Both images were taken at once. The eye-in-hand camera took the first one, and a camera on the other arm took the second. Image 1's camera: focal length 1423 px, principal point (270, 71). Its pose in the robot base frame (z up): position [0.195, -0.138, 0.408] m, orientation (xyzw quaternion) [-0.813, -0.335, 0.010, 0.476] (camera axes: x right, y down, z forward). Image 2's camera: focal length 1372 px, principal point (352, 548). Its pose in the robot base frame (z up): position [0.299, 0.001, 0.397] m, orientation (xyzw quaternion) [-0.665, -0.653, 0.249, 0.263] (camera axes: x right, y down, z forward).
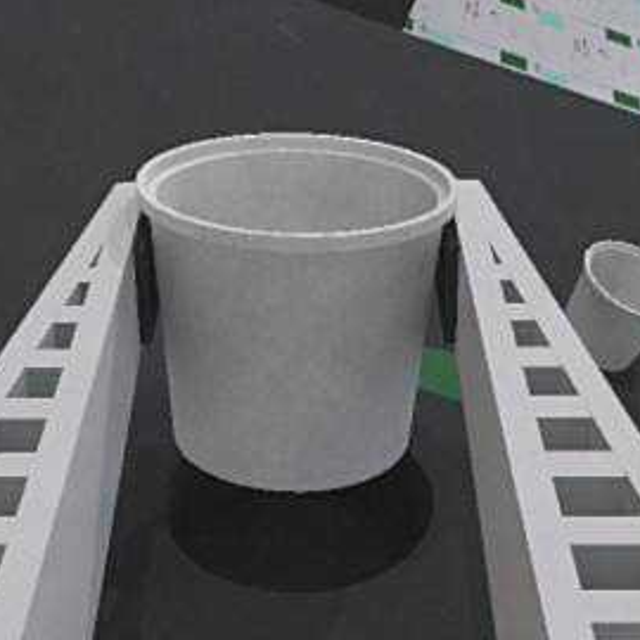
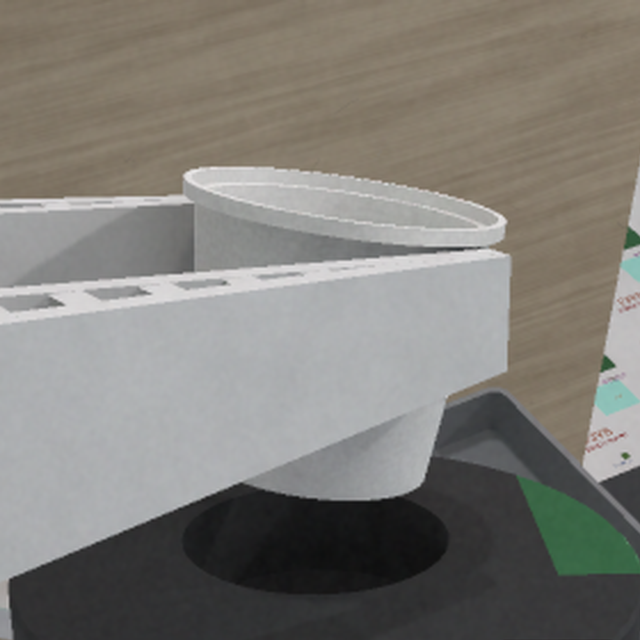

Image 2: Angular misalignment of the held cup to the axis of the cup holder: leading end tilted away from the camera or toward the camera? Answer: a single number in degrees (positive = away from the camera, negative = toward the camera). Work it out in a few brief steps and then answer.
If it were straight, the held cup would be seen about 69° from end-on
It's seen about 72° from end-on
Its back end leans 72 - 69 = 3° away from the camera, so its leading end points toward the camera
Answer: -3

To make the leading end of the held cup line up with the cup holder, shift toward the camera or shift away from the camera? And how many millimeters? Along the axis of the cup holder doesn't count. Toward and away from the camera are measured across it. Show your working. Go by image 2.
Image 2: leading end at (310, 458), cup holder at (315, 535)
Image 1: leading end at (291, 429), cup holder at (298, 496)
Let g be the gap along the axis, d the offset away from image 2's camera, and s the offset to the right in image 2
s ≈ -0.6 mm
In image 2 it looks 10.9 mm out along the axis: 0.91 g + 0.41 d = 10.9
In image 1 it looks -0.7 mm across the axis (right is positive): -0.84 d + 0.55 s = -0.7
Solving: g = 11.8 mm, d = 0.4 mm
Answer: 0.4 mm toward

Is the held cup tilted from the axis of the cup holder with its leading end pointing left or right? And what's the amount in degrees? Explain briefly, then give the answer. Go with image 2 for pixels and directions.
Leading end at (310, 458)
30 mm back along its center line: (339, 247)
If it were straight, that would be at (308, 247)
The difference has a component of 30.9 px right
At about 7.5 px/mm, that's 30.9 / 7.5 = 4.1 mm
Its back end leans asin(4.1 / 30) = 8° that way, so its leading end points left
Answer: 8° left
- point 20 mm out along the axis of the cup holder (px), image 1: (295, 378)
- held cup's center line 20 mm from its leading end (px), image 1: (294, 296)
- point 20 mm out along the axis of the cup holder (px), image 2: (314, 404)
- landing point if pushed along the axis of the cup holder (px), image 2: (311, 534)
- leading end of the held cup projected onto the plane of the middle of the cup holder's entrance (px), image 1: (292, 497)
